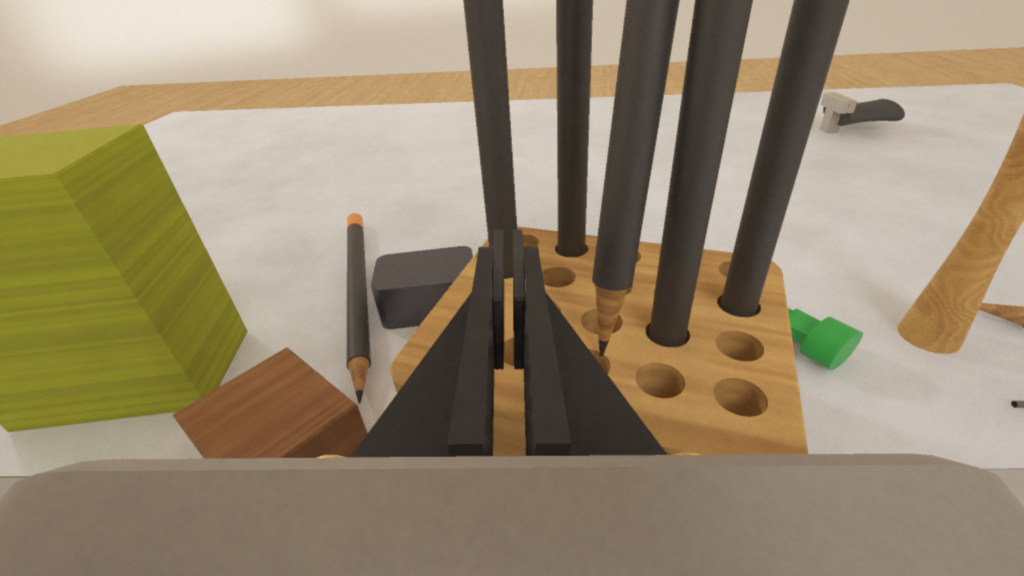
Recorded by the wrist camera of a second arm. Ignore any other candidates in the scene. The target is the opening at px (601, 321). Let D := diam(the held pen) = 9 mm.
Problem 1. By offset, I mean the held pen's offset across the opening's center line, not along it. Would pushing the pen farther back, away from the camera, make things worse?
No

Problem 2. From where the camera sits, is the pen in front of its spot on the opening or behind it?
in front

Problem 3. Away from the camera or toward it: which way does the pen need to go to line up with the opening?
away

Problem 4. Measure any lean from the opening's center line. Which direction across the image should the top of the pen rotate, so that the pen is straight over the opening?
Left

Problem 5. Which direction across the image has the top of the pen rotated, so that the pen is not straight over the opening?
Right

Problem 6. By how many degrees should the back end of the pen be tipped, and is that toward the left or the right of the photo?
4°, toward the left.

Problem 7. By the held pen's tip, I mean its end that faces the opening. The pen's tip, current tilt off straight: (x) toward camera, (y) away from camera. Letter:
x

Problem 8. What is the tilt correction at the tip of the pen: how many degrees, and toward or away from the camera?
10° away from the camera
